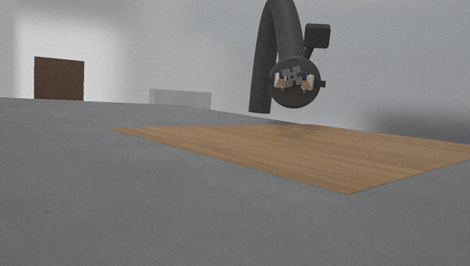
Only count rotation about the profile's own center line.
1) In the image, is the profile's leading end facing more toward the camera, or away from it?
Toward

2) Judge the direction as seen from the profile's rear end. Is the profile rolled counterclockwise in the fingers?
No

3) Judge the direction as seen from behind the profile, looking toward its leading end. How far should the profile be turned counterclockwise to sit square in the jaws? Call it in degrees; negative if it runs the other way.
18

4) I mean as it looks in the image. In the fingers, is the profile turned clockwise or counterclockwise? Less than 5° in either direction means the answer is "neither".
Counterclockwise

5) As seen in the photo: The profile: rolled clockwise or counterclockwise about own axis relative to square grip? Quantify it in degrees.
Counterclockwise, 18°
